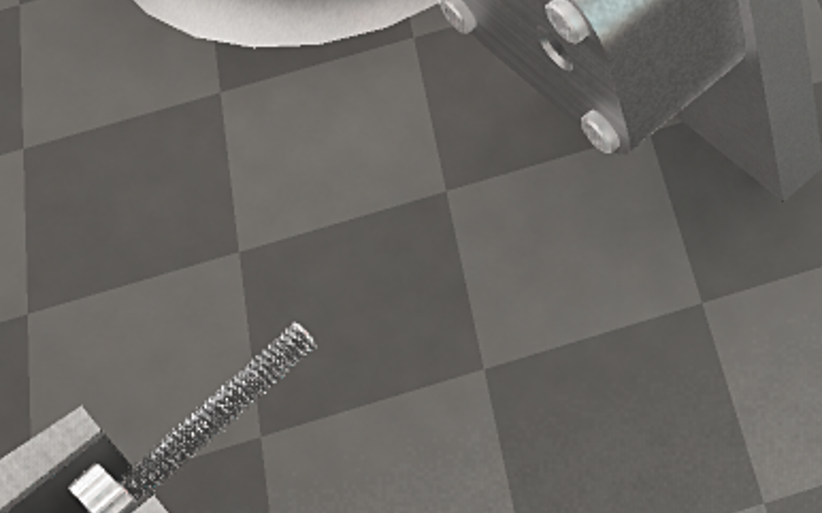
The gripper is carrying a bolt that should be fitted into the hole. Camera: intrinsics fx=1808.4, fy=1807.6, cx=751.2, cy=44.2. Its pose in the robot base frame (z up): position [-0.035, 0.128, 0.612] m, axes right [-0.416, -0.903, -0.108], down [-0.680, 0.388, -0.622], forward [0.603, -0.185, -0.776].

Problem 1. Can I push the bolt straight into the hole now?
Not yet. Tilt the bolt's back end 3 deg up in the image and 3 deg away from the camera, pivoting on its tip. Shift the bolt 8 mm up in the image and 2 mm away from the camera. Then guide it straight in.

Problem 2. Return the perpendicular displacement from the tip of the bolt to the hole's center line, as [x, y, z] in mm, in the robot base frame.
[7.3, 2.5, 3.5]

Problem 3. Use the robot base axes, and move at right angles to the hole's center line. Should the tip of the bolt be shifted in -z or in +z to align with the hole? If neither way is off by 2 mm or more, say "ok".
+z

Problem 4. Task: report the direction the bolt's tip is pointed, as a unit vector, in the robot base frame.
[0.40, -0.92, -0.02]
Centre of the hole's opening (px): (554, 48)
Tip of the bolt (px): (305, 334)
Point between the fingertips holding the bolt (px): (148, 487)
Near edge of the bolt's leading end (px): (308, 332)
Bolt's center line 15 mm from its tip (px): (201, 426)
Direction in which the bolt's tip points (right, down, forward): [0.66, -0.62, 0.42]
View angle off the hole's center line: 73 deg
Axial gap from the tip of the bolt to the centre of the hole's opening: 45 mm
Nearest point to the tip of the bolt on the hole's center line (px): (258, 278)
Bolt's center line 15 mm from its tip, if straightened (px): (196, 421)
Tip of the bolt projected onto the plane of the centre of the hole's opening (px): (599, 98)
